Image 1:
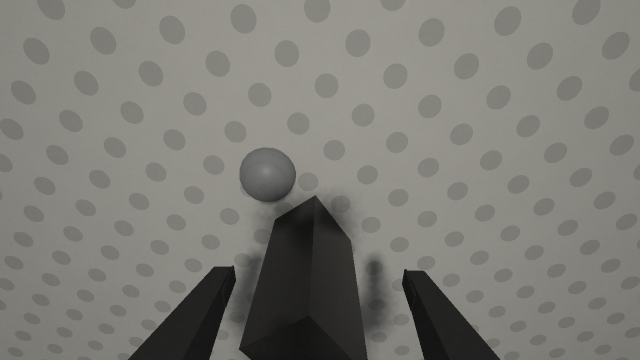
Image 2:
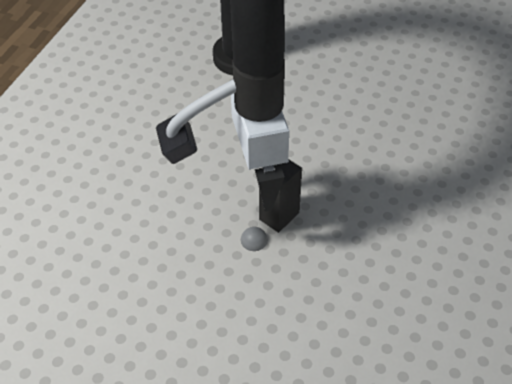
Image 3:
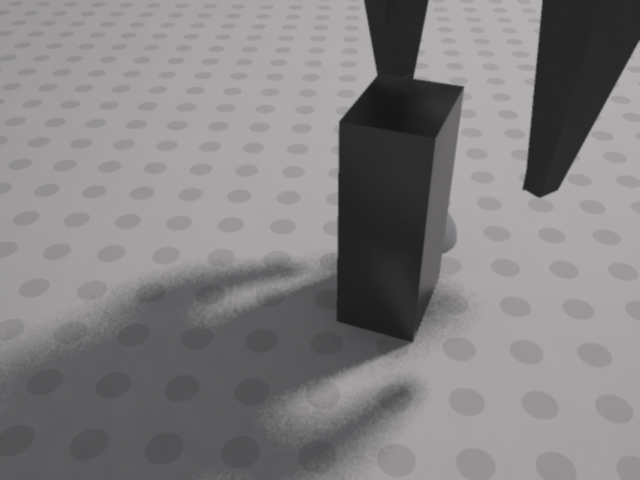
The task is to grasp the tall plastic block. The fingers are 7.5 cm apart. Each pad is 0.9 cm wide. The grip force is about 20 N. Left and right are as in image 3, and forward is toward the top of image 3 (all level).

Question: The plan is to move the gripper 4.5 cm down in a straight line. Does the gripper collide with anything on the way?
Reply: No.
